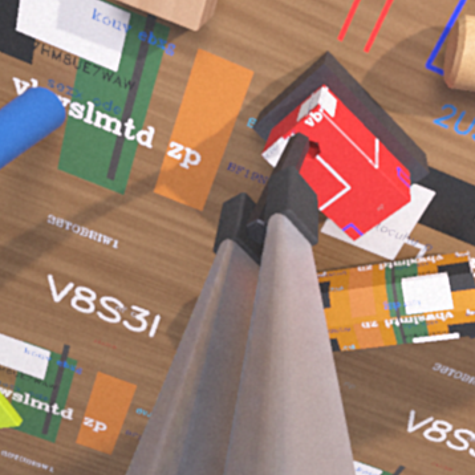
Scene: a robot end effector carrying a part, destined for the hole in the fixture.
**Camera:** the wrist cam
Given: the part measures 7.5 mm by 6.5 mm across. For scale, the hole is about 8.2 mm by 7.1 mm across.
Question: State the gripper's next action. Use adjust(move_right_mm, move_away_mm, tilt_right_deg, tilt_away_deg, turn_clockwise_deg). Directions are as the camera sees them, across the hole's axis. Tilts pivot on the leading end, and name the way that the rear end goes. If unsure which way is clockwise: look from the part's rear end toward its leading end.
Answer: adjust(4.0, 6.0, 3, 1, -11)
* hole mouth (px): (309, 150)
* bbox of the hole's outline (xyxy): [298, 140, 320, 159]
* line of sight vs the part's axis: 26°
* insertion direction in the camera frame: [0.10, -0.48, 0.87]
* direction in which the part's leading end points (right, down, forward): [0.16, -0.44, 0.88]
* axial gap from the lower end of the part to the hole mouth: 7 mm
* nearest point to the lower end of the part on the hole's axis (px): (307, 159)
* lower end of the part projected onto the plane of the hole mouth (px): (302, 132)
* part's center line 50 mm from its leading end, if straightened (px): (274, 227)
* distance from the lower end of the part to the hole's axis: 7 mm
